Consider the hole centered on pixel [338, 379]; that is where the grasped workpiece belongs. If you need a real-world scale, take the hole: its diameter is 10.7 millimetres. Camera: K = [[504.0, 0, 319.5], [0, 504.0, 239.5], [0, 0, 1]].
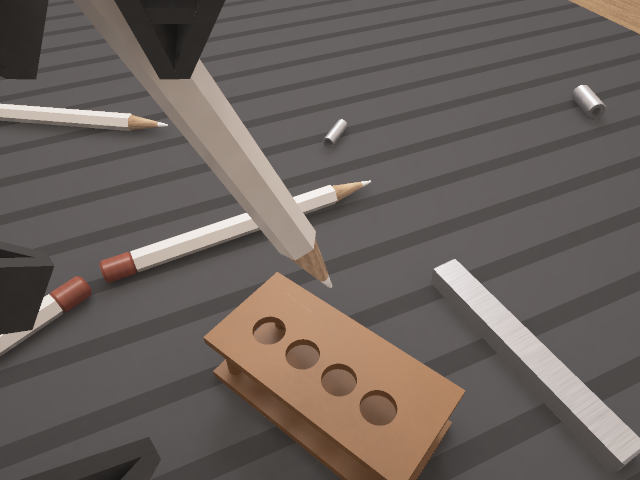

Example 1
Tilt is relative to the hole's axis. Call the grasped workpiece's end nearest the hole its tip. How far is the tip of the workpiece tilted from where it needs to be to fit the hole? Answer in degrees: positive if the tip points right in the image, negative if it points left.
+21°
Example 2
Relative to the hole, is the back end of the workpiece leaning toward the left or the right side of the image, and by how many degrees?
Toward the left side, 21 degrees
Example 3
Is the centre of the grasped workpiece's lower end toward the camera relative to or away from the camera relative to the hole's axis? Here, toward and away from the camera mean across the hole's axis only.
Away
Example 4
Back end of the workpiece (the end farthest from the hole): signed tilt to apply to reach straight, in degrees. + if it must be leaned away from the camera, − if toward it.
10°
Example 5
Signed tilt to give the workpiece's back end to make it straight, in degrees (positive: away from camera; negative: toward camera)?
+10°
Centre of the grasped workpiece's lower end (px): (330, 286)
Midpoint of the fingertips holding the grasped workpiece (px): (104, 25)
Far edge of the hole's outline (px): (339, 363)
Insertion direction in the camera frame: [0.00, 0.70, 0.71]
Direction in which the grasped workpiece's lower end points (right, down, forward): [0.37, 0.54, 0.76]
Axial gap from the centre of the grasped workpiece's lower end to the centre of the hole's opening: 34 mm
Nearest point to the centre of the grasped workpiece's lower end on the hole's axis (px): (342, 309)
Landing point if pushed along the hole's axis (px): (328, 357)
